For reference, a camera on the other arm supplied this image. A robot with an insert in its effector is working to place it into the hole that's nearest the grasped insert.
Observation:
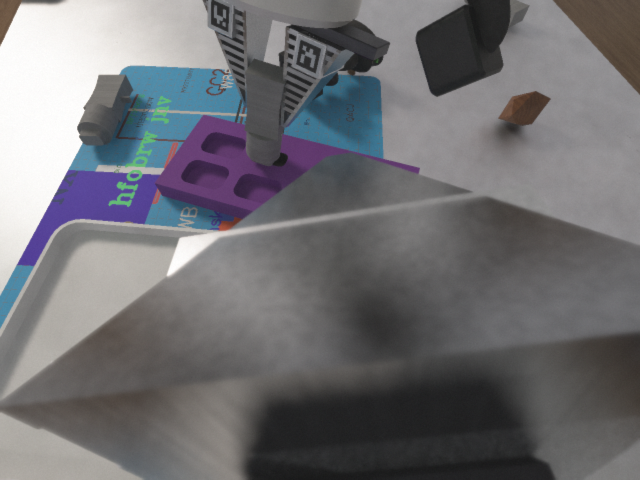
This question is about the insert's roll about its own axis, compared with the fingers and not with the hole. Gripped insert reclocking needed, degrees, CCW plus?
-18°
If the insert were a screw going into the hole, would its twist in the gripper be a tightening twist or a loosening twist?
It would be a loosening twist of 18 degrees.
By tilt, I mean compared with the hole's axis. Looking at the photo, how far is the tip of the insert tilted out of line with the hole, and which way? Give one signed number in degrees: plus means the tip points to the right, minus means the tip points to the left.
-10°
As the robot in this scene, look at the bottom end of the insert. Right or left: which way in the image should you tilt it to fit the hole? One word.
right
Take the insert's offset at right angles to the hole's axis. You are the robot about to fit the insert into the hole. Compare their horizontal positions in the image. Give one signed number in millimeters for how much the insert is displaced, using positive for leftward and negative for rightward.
+8.2 mm
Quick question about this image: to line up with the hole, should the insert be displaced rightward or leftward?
It should be displaced rightward.
